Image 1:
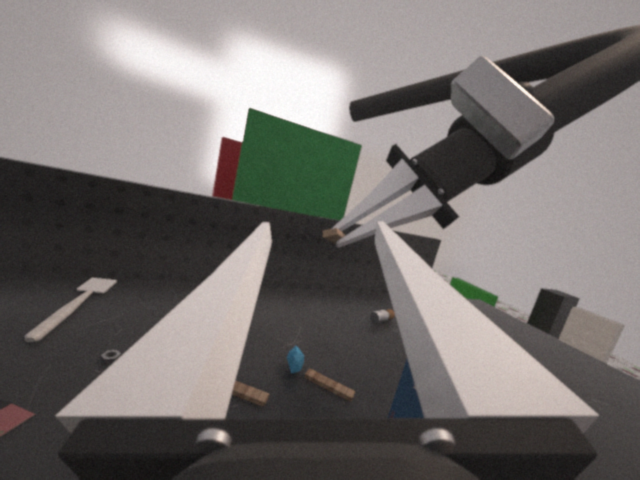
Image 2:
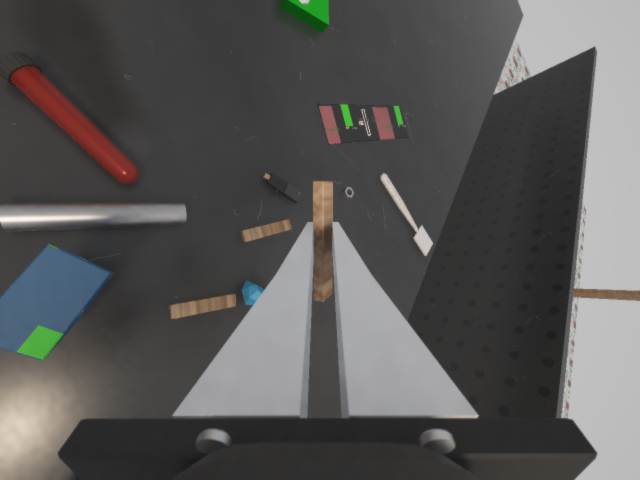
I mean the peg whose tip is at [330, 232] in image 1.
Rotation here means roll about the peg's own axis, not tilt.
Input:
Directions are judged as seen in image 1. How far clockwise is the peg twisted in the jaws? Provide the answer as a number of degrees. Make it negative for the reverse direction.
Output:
23

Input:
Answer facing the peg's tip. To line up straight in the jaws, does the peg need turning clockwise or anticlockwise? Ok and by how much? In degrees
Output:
anticlockwise, 23°
